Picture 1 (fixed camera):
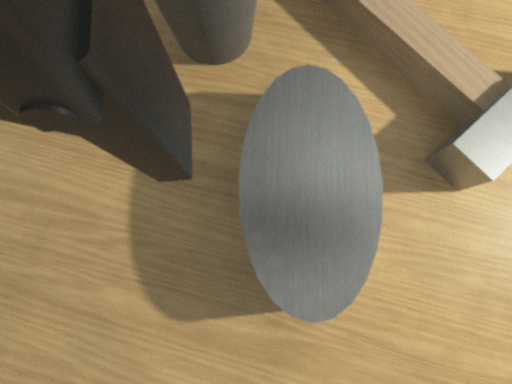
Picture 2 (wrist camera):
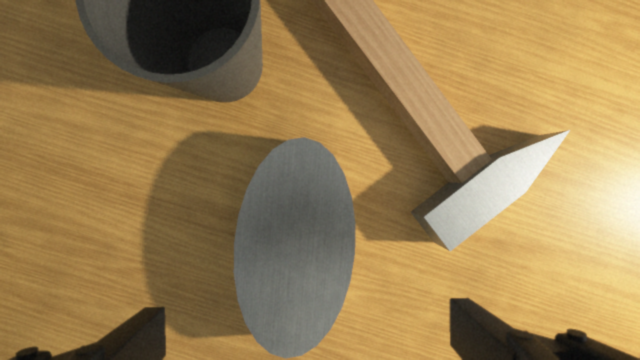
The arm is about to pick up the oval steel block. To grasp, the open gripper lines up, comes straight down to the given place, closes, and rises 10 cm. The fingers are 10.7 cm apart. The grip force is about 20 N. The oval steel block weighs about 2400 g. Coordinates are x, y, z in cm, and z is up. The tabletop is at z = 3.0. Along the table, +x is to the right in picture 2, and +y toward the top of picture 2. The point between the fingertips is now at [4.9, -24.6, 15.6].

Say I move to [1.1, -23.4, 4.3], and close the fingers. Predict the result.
A finger hits the oval steel block on the way in.

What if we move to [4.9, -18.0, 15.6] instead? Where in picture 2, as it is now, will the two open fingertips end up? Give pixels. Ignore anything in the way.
[164, 152] and [450, 149]

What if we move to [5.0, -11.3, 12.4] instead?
[195, 10] and [425, 11]

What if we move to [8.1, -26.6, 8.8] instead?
[272, 309] and [454, 303]

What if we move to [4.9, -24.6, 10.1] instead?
[209, 283] and [407, 277]

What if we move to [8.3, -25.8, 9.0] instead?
[274, 297] and [458, 292]

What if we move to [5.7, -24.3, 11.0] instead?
[220, 281] and [427, 276]
